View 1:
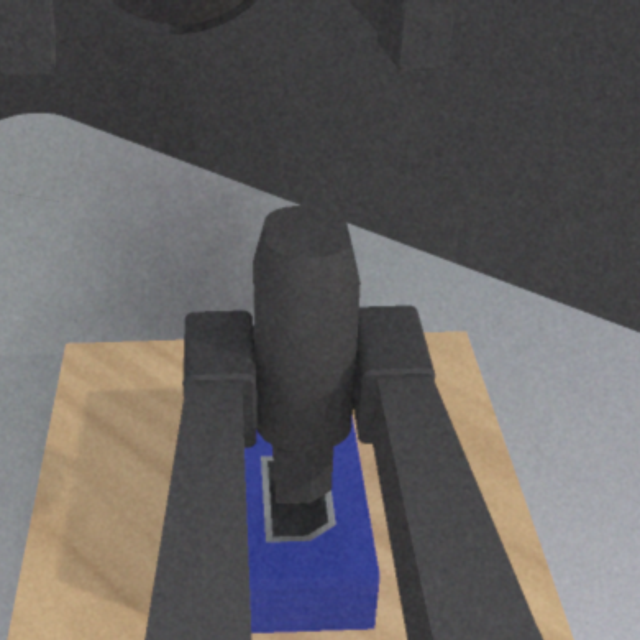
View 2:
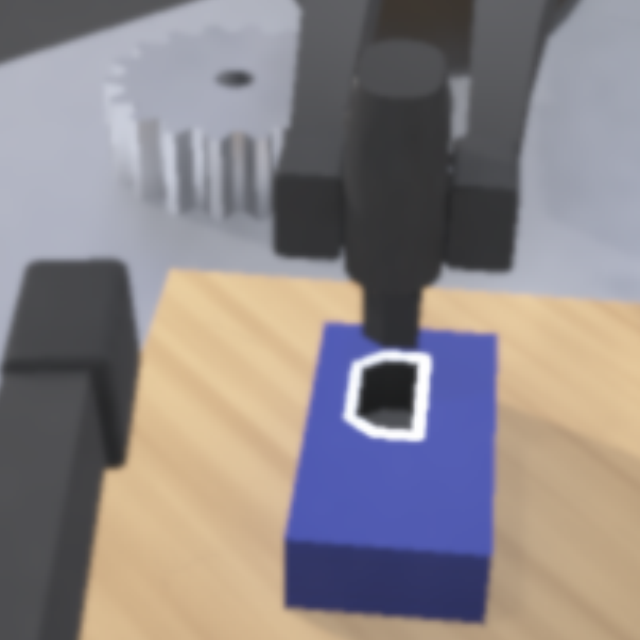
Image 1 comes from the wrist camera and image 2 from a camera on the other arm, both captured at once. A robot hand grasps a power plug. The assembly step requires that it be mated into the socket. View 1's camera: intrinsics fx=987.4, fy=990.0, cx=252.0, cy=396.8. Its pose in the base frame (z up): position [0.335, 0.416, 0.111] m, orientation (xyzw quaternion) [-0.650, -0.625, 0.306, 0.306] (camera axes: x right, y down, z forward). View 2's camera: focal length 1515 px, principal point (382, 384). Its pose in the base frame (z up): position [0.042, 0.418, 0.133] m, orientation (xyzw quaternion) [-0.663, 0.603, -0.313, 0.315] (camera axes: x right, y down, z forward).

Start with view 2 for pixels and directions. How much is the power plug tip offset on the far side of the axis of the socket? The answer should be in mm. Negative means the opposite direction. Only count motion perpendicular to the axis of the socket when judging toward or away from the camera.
5
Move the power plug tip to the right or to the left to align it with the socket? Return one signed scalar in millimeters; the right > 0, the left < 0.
0
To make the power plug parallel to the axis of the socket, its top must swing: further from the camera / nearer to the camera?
further
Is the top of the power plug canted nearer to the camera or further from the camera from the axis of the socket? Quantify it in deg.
3.0 deg nearer
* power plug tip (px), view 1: (300, 466)
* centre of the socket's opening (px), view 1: (297, 496)
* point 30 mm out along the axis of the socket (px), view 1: (300, 347)
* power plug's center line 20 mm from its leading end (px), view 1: (303, 357)
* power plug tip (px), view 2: (392, 313)
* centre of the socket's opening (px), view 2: (387, 393)
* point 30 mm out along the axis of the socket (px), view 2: (395, 217)
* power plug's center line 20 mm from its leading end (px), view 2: (396, 197)
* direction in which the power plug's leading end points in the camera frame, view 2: [-0.02, 0.76, 0.65]
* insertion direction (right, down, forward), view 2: [-0.04, 0.79, 0.61]
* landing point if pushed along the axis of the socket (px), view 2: (389, 374)
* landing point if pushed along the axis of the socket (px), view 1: (299, 517)
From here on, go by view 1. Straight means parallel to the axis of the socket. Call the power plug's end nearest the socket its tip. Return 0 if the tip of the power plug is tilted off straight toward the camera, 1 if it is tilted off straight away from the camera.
0
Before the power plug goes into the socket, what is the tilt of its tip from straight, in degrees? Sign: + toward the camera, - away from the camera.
+3.1°
